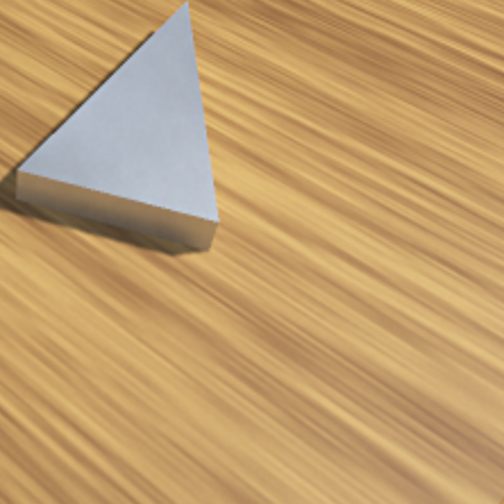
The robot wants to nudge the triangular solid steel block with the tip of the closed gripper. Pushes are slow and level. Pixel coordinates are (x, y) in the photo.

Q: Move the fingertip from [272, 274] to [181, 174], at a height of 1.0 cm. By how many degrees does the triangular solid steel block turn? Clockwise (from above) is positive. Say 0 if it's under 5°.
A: 18
